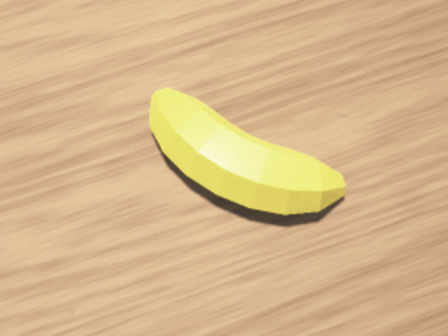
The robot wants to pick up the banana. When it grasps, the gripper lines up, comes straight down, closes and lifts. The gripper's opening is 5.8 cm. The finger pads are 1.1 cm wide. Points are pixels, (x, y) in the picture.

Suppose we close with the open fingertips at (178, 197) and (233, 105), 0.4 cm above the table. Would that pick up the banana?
Yes.
